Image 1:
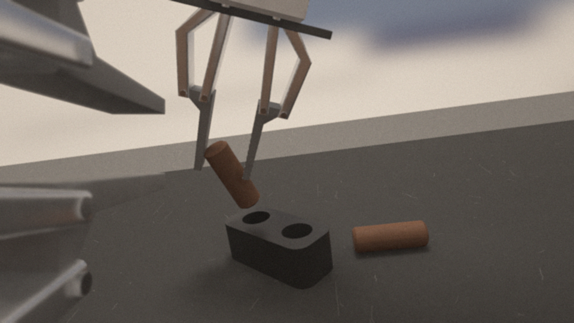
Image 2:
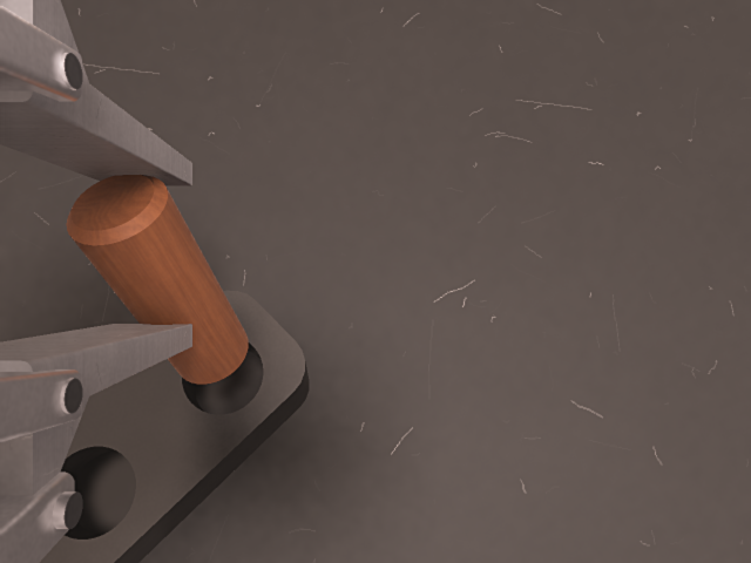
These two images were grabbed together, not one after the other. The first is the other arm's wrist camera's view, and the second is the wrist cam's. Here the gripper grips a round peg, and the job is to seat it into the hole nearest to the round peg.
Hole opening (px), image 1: (256, 217)
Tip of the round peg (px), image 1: (250, 201)
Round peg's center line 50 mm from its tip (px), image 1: (219, 155)
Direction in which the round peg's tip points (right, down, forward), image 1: [0.44, 0.77, 0.46]
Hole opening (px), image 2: (222, 374)
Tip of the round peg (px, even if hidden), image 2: (214, 354)
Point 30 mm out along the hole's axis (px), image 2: (201, 350)
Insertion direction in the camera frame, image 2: [-0.07, 0.35, 0.93]
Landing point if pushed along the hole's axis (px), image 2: (224, 366)
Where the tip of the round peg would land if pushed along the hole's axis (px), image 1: (253, 217)

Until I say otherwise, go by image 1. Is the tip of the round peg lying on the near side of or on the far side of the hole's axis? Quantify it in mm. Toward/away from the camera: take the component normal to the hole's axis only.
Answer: Far side, 0.5 mm

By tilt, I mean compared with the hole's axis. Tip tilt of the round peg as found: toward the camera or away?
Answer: As found, the tip is tilted 9° away from the camera.

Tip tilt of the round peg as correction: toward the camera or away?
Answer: As correction, the tip should be tilted 9° toward the camera.

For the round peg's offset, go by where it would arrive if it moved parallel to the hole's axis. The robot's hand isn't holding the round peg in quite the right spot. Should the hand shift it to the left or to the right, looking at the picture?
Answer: It should shift it to the right.

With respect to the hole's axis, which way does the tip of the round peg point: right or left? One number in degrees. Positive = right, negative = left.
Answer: +20

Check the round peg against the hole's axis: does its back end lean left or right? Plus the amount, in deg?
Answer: Left, 20 degrees

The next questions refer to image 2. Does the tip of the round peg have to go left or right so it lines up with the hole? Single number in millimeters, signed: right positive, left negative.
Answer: -0.1

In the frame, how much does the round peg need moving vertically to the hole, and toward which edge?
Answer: 2.5 mm, toward the bottom edge

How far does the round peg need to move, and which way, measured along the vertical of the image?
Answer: 2.5 mm toward the bottom
